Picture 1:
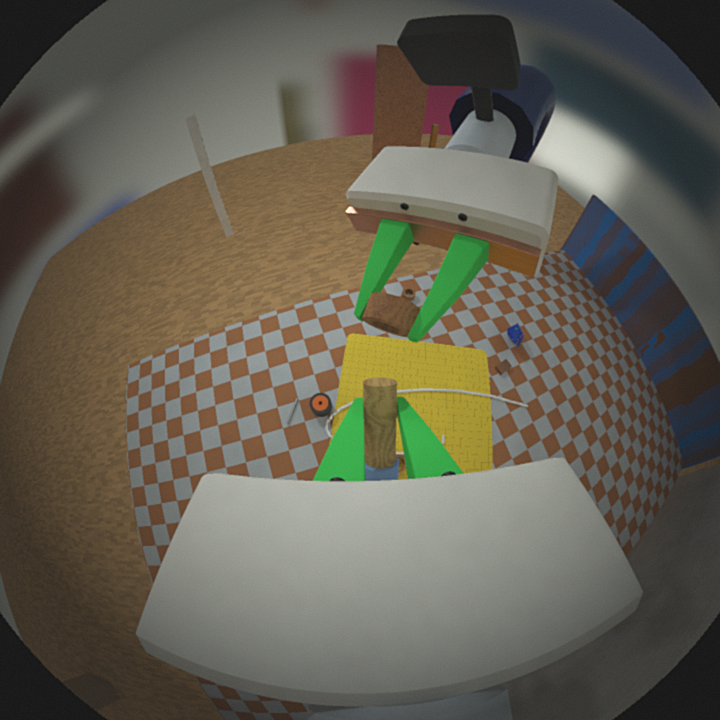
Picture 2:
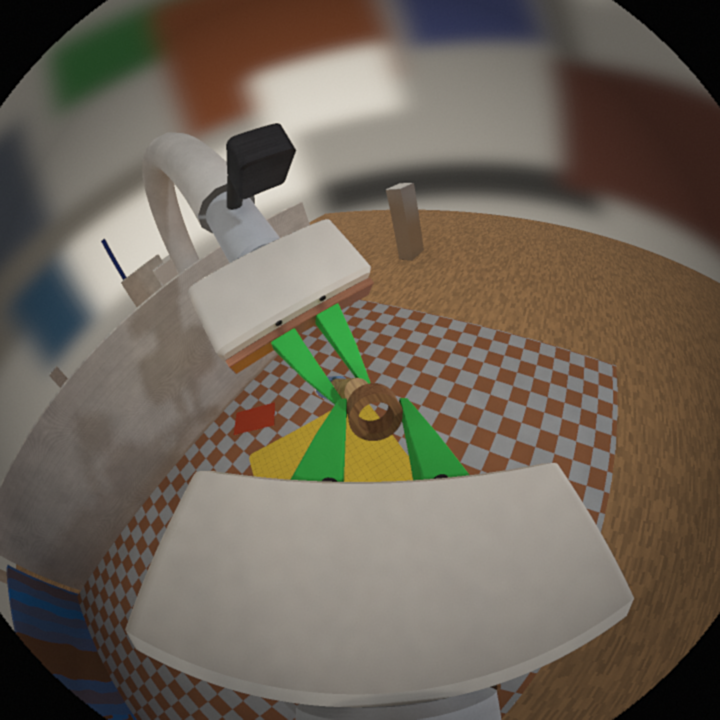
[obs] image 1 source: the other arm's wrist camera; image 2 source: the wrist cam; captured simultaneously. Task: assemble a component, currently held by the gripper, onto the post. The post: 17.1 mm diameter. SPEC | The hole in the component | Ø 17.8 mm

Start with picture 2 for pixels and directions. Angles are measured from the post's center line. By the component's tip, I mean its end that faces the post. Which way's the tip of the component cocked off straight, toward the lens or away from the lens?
Away
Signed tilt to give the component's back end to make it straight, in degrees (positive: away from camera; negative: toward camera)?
+6°
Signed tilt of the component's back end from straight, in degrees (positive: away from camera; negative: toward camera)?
-6°
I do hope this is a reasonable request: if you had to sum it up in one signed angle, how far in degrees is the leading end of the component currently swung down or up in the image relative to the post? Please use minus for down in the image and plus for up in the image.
+24°
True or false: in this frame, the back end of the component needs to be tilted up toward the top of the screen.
True
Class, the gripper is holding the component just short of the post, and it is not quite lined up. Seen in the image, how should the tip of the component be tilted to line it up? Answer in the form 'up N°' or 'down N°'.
down 24°
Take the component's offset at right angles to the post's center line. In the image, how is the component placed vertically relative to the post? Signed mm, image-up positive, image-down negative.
-6.5 mm
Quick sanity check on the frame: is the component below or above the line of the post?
Below
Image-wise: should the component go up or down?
Up
